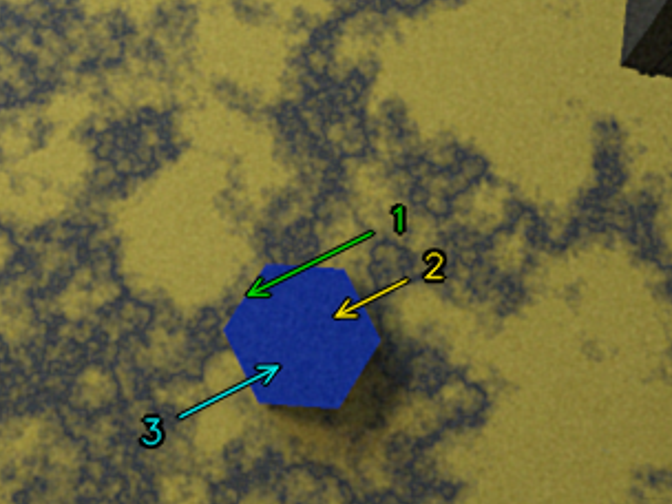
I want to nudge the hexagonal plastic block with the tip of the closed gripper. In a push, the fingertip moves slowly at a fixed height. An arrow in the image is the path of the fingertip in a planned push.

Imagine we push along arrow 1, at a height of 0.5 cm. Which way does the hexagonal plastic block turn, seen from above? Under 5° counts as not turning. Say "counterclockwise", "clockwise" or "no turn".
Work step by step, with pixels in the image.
The push goes from (371, 233) to (248, 294).
In the image, it goes mostly left.
The center of mass is at (300, 335).
The push's line passes above the center of mass.
Pushing left, above the center of mass, turns it counterclockwise.
Answer: counterclockwise
